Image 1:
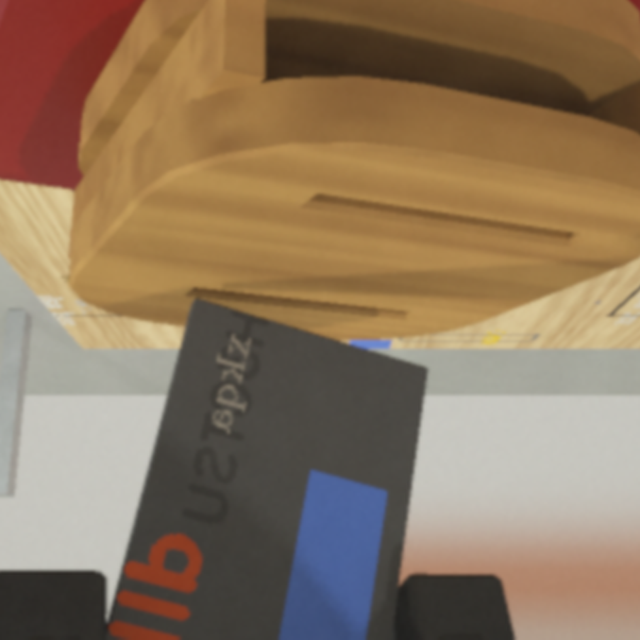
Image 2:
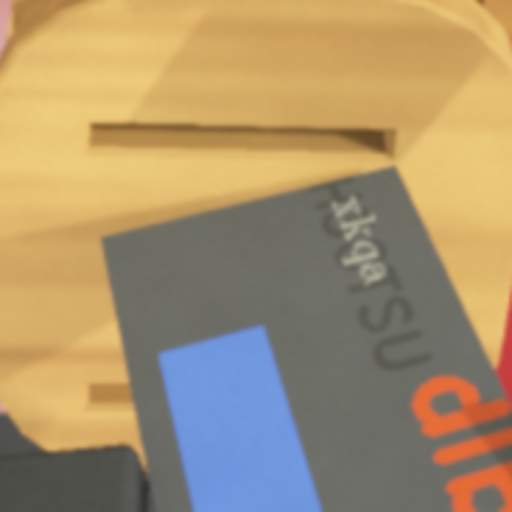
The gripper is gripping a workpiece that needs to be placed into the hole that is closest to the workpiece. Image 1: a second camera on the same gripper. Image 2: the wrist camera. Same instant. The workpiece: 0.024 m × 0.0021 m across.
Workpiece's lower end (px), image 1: (310, 335)
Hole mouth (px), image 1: (307, 304)
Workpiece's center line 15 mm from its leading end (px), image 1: (279, 491)
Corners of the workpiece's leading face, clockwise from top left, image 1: (195, 296), (428, 366), (420, 372), (191, 303)
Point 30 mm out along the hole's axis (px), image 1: (309, 630)
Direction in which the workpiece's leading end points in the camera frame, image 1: [0.20, -0.84, 0.51]
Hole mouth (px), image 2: (240, 142)
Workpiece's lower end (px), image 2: (252, 208)
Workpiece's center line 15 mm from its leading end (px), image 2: (301, 352)
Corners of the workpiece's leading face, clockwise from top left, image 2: (99, 235), (395, 163), (395, 182), (103, 254)
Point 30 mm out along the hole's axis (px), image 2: (237, 445)
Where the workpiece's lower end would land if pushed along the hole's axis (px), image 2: (252, 175)
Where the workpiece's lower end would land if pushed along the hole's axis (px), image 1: (310, 295)
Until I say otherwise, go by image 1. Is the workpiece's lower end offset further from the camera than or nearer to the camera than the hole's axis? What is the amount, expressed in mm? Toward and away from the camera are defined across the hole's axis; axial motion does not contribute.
3.6 mm nearer
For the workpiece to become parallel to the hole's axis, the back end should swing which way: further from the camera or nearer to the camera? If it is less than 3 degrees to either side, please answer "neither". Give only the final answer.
Further
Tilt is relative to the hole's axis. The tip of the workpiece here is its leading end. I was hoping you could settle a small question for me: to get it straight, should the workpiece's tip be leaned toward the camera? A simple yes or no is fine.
Yes
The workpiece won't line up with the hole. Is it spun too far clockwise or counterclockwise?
It's spun 8° too far counterclockwise.
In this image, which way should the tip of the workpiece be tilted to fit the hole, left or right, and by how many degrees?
Left, 11 degrees
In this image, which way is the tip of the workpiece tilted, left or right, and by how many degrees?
Right, 11 degrees
